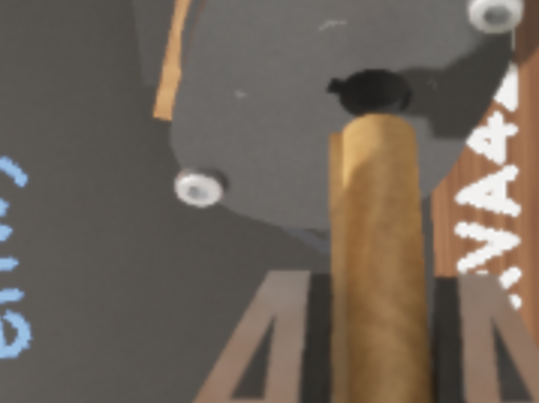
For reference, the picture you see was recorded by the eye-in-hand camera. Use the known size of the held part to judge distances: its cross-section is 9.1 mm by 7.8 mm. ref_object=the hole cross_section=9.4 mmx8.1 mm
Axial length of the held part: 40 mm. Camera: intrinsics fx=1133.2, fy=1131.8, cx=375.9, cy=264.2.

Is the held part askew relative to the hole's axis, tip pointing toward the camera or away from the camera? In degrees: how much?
toward, 1°
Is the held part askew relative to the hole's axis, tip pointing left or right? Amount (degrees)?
left, 1°
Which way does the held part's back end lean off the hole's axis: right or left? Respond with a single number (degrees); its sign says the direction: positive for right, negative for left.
1
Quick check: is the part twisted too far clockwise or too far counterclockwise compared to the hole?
counterclockwise
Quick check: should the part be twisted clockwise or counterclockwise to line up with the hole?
clockwise
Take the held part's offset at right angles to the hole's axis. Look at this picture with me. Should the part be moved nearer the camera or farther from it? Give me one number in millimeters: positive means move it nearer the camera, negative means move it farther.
-0.9 mm
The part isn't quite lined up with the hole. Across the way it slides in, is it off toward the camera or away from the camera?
toward
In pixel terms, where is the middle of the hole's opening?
(374, 95)
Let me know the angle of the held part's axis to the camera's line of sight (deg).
50°
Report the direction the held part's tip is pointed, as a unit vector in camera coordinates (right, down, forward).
[-0.03, -0.83, 0.55]
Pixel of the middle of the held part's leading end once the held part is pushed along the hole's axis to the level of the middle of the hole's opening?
(377, 89)
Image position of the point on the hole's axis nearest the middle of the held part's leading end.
(375, 142)
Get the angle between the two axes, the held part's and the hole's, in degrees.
2°
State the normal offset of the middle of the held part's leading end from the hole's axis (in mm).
1.0 mm
